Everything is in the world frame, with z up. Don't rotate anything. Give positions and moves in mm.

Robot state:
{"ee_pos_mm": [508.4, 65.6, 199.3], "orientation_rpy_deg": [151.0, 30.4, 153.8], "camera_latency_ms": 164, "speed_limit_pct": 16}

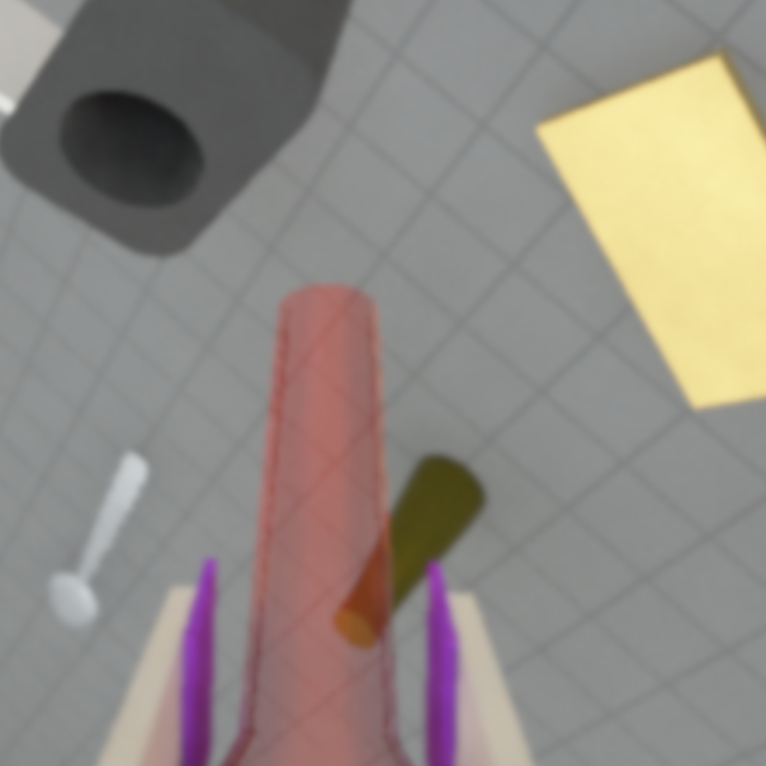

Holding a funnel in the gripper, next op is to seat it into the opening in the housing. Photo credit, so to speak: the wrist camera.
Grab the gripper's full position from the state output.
[508.4, 65.6, 199.3]
